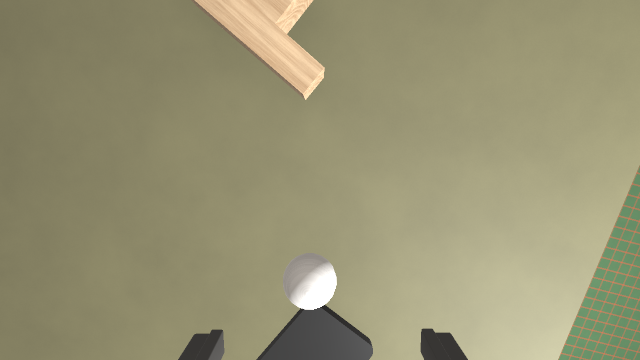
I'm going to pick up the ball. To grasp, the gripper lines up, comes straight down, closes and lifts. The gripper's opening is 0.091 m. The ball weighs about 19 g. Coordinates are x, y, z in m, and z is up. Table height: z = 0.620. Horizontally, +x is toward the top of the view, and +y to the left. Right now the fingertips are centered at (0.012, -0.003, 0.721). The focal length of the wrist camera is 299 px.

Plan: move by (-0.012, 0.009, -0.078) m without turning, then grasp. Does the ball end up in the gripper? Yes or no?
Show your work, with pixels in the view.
Open fingertips: (246, 283) and (371, 282)
Their height above the table: 0.023 m
Way in: clear.
The fingers overlap it by 0.016 m from their tips.
Width at the pads: 0.037 m
Once gripped, the pads press on it about 10° from head-on.
Weight: about 19 g
Center of mass: (309, 280), 0.001 m horizontally from the middle of where it's gripped
The pads can hold that.
Answer: Yes

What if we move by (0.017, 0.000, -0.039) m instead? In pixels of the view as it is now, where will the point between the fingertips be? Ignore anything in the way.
(322, 269)

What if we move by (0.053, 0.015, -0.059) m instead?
(298, 200)

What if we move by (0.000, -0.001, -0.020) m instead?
(324, 315)

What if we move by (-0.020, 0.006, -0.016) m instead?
(310, 355)

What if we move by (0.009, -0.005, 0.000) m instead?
(332, 322)

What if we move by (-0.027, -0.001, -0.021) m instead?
(323, 359)
